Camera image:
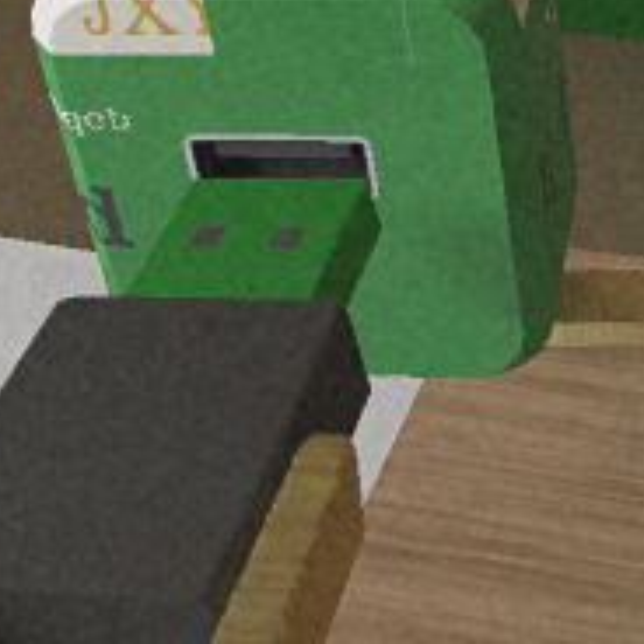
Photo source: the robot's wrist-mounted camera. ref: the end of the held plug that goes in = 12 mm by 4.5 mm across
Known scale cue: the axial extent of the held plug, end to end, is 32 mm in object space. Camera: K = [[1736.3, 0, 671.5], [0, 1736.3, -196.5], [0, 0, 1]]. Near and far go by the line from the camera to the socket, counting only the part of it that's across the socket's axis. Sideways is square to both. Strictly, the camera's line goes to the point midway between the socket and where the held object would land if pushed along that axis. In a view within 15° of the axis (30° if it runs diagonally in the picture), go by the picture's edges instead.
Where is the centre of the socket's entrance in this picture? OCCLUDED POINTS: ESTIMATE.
[281, 167]

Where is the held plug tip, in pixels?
[288, 202]

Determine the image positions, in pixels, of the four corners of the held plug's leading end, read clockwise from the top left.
[194, 175], [369, 175], [384, 230], [211, 228]

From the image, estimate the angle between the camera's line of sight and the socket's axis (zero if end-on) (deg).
44 degrees

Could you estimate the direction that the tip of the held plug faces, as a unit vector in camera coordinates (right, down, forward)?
[0.16, -0.47, 0.87]

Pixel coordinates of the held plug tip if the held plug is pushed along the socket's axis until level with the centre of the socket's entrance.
[319, 124]

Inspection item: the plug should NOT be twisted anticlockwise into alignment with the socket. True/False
True

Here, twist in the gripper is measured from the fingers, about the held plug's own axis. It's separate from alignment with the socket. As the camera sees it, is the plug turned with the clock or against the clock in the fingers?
against

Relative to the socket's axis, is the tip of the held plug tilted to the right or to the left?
Right

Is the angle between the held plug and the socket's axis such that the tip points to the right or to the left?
Right

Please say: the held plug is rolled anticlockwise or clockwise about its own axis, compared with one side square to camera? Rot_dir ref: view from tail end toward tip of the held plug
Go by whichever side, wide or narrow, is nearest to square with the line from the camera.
Anticlockwise

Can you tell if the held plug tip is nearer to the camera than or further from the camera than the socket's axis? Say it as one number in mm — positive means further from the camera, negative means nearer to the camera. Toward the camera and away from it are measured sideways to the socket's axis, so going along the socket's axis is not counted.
-5

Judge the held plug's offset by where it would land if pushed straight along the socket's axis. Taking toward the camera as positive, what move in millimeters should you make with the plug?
-5 mm

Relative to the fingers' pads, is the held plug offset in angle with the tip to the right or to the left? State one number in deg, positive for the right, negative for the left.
5

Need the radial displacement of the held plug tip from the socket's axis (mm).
5 mm
